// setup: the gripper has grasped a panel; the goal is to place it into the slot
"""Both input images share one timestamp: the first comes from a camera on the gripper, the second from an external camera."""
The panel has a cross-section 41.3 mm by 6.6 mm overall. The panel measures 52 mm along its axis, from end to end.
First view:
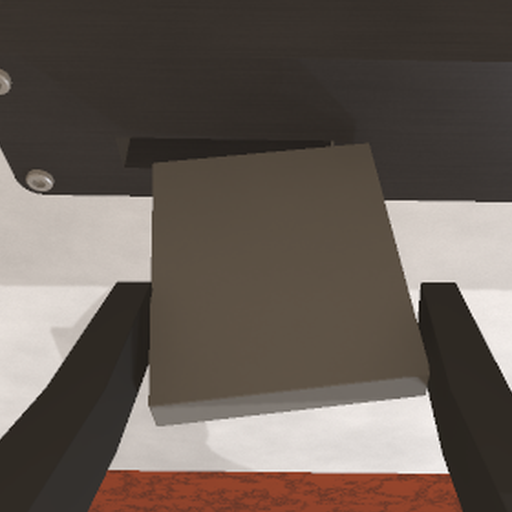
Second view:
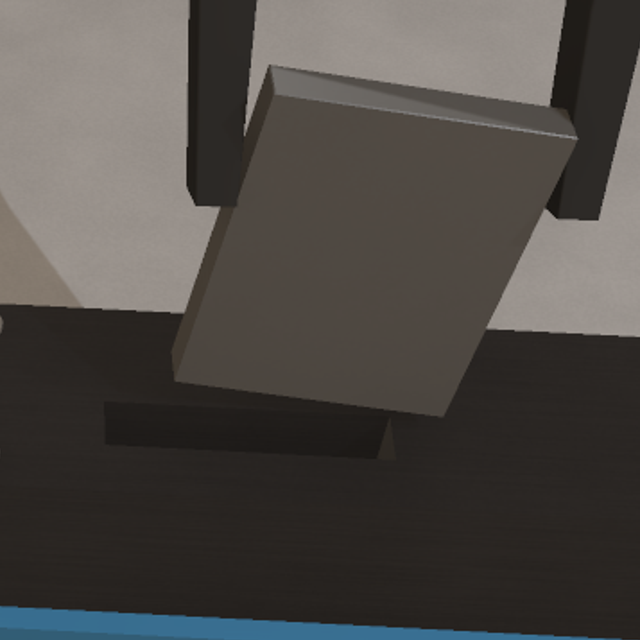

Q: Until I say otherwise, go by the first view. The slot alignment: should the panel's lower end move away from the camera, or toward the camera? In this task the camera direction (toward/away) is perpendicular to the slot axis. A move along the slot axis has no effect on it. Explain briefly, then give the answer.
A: The first view: leading end at (263, 165), slot at (226, 154)
The second view: leading end at (306, 385), slot at (248, 430)
Let g be the gap along the axis, d the offset away from the first view's camera, and s the offset to the right in the first view
s ≈ 7.5 mm
In the first view it looks 1.1 mm out along the axis: 0.72 g + 0.69 d - 0.02 s = 1.1
In the second view it looks 8.5 mm out along the axis: 0.68 g - 0.73 d + 0.08 s = 8.5
Solving: g = 6.4 mm, d = -4.9 mm
Answer: away
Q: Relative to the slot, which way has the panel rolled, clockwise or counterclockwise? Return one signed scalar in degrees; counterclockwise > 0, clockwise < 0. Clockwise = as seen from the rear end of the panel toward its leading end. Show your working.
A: Across its leading end, its midline runs from (156, 175) to (367, 155)
Matched to the slot, that would run from (155, 173) to (367, 157)
So it's rolled about 1° counterclockwise
Answer: +1
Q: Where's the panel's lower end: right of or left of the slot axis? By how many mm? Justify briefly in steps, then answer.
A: Leading end at (263, 165), slot at (226, 154)
Gap along the axis ≈ 6.4 mm
Pushed straight in, it lands at (264, 141)
Its miss has a component of 37.1 px right
Scale that way ≈ 4.97 px/mm
Offset = 37.1 / 4.97 = 7.5 mm
Answer: right, 7.5 mm
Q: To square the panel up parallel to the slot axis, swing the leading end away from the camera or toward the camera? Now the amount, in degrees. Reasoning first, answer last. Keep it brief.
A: If it were straight, the panel would be seen about 47° from end-on
It's seen about 43° from end-on
Its rear end leans 47 - 43 = 4° toward the camera, so its leading end points away from the camera
Answer: toward, 4°
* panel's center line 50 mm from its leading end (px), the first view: (291, 390)
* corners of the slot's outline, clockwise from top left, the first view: (115, 137), (333, 140), (331, 171), (124, 167)
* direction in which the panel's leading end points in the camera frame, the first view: [-0.12, -0.78, 0.62]
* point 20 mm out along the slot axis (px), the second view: (269, 337)
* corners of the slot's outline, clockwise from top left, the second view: (104, 401), (389, 416), (395, 460), (104, 444)
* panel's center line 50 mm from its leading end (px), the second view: (419, 112)
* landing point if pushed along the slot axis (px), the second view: (299, 413)
